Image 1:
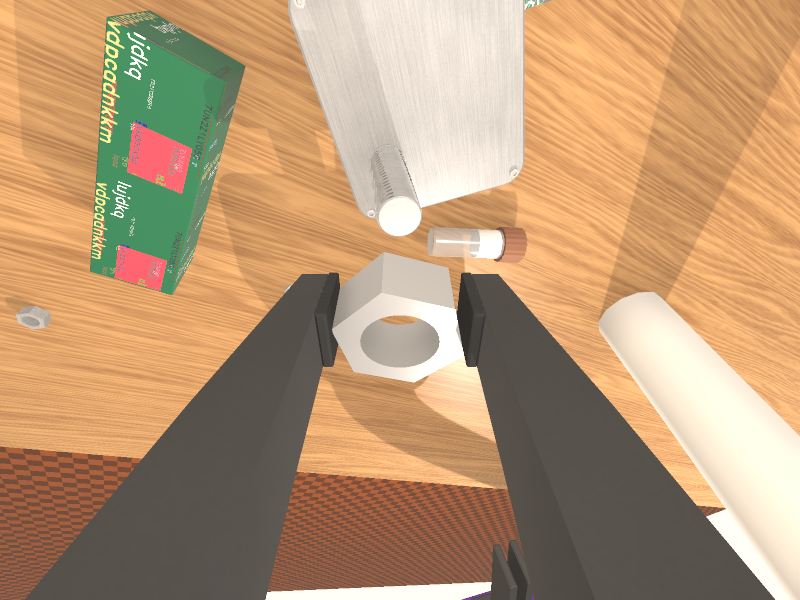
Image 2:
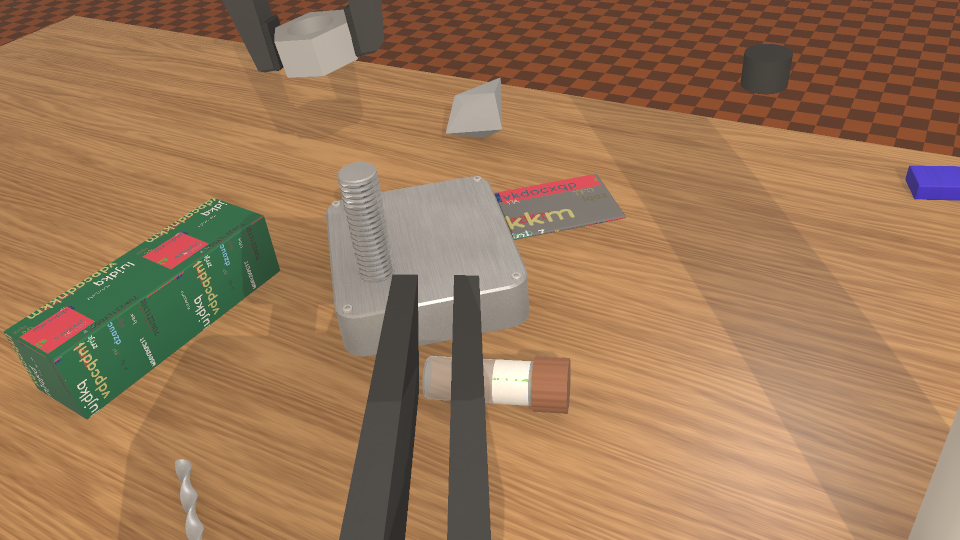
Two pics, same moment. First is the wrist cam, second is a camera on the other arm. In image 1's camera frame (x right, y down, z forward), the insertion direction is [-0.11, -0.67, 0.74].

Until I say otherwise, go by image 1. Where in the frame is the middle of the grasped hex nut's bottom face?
x=399, y=300

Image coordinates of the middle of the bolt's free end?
x=399, y=217

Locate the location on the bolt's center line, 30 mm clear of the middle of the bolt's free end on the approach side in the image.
x=412, y=270

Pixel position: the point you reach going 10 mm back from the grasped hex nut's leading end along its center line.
x=399, y=331

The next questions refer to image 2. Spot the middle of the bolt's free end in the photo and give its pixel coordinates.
x=356, y=171

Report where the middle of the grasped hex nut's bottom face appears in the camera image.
x=322, y=61

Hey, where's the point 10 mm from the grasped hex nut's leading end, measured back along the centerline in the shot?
x=313, y=35

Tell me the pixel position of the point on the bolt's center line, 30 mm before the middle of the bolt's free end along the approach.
x=342, y=101

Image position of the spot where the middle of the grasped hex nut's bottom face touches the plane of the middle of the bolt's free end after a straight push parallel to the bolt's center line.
x=345, y=168

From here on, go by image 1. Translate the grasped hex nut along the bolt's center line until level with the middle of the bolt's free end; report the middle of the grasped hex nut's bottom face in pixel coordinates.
x=385, y=211

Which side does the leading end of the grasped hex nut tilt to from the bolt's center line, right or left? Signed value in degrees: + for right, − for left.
6

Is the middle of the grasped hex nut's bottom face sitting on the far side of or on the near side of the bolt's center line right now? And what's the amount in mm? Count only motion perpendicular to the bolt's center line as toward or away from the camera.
near side, 3.3 mm

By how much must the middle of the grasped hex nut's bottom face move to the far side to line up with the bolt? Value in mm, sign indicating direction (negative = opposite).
3.3

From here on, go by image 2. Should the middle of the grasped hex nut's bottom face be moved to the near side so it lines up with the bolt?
yes

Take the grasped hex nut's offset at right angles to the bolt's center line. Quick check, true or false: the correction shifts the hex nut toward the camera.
True

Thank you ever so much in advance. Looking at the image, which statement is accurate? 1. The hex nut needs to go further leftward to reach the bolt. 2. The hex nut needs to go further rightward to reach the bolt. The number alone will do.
2

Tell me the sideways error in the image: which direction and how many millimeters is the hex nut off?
Left, 4.2 mm
